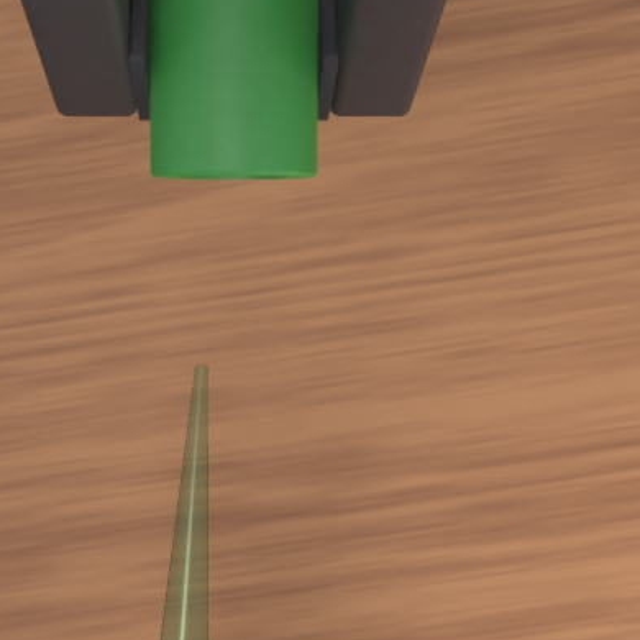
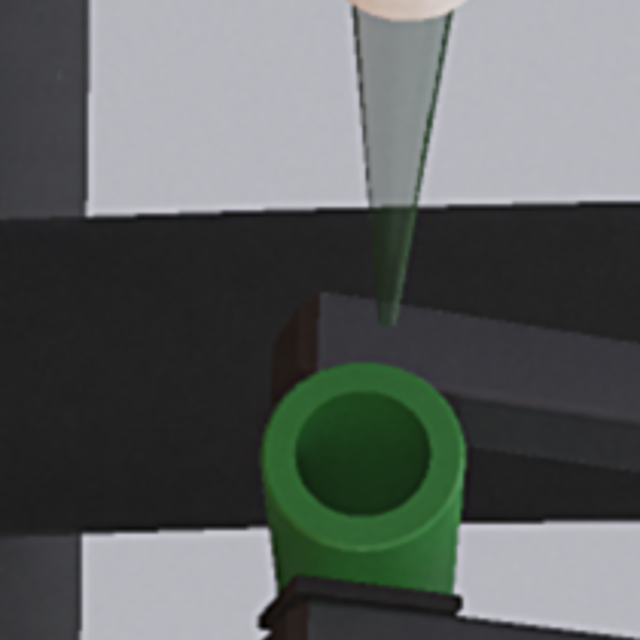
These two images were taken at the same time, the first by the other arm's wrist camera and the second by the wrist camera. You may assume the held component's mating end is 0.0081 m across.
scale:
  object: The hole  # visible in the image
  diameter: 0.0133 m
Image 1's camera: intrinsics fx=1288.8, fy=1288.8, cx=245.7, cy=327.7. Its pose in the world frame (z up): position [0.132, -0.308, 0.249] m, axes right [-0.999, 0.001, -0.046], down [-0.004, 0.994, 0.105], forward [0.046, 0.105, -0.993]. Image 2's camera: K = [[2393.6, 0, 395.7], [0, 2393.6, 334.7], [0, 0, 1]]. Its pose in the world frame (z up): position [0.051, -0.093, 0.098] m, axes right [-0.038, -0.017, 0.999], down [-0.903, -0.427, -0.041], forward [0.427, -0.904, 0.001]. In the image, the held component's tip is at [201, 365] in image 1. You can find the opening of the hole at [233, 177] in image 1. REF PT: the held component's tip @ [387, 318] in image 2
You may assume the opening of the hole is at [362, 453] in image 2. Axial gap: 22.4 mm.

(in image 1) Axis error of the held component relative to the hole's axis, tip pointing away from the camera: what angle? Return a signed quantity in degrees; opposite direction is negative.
1
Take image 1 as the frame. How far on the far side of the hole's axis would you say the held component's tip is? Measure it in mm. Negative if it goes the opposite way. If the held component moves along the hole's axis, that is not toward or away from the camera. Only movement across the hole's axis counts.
-2
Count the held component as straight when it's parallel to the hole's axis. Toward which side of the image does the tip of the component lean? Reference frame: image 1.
Right
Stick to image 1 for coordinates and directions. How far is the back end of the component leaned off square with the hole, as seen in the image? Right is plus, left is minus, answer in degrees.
-4°
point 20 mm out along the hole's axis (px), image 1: [233, 343]
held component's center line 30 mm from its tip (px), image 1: [186, 612]
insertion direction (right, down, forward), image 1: [0.00, -1.00, -0.08]
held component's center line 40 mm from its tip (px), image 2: [400, 57]
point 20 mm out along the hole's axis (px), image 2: [361, 368]
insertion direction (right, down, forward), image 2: [0.00, 0.43, 0.90]
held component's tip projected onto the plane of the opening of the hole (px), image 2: [386, 417]
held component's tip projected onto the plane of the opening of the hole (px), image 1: [201, 176]
